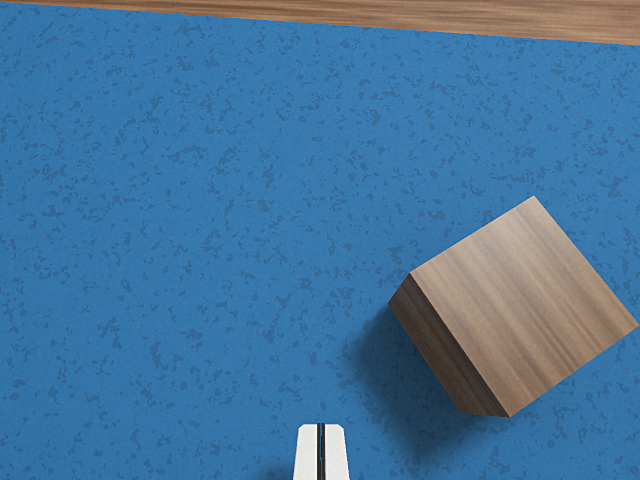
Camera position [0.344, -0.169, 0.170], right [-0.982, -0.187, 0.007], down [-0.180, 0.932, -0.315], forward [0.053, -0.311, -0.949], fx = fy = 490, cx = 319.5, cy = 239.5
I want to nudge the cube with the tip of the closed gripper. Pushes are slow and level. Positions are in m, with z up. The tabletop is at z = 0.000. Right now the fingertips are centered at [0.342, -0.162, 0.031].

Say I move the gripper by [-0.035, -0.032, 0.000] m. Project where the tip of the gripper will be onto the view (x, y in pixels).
[463, 336]

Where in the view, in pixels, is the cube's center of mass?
[494, 312]

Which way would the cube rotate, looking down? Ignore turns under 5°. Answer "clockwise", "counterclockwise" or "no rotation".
no rotation

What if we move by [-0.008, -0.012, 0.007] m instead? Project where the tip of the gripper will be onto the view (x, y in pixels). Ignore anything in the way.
[360, 390]

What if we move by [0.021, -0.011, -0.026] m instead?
[263, 377]

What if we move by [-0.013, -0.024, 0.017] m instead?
[391, 341]

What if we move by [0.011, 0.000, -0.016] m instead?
[285, 421]

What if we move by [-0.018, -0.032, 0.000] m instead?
[403, 325]
